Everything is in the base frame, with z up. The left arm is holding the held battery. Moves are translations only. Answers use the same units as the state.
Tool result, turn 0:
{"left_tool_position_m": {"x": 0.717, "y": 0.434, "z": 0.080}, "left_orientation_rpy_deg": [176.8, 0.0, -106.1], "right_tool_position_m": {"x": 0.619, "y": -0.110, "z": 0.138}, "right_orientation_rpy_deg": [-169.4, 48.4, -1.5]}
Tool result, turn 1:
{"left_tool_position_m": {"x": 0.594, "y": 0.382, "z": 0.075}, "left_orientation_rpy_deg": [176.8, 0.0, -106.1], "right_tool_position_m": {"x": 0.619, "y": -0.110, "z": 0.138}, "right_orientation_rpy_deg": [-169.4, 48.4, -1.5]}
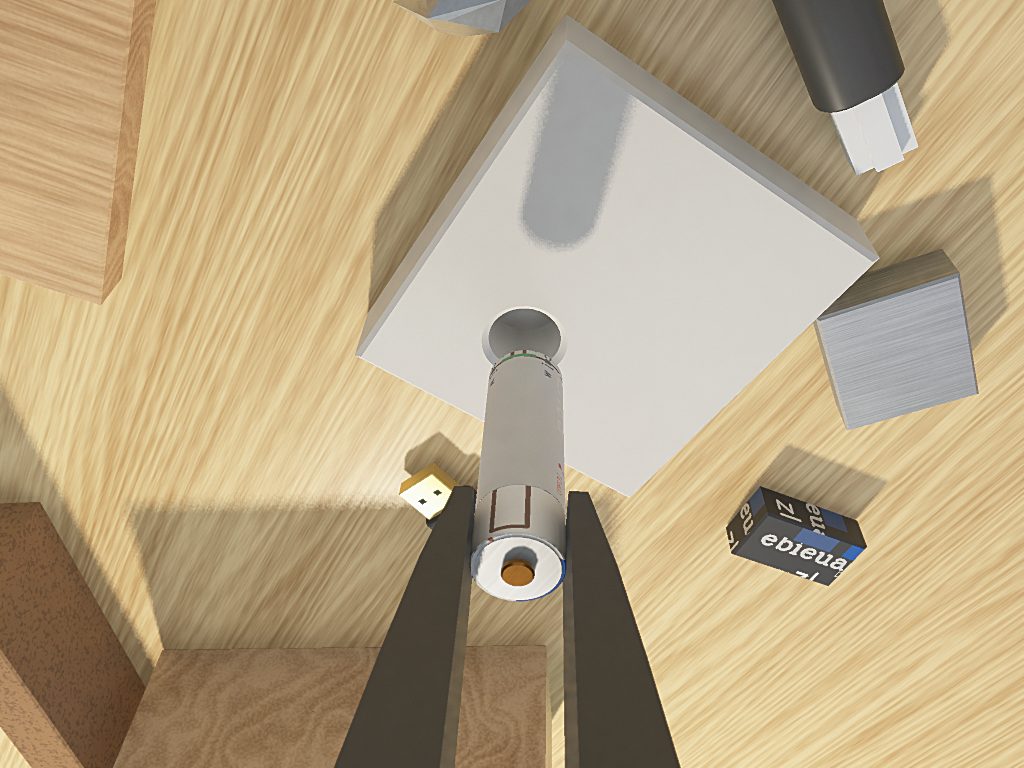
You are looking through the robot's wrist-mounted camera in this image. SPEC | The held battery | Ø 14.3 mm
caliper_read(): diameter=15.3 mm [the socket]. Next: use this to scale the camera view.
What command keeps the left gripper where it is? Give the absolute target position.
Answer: {"x": 0.594, "y": 0.382, "z": 0.075}

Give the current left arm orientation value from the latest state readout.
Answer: [176.8, 0.0, -106.1]
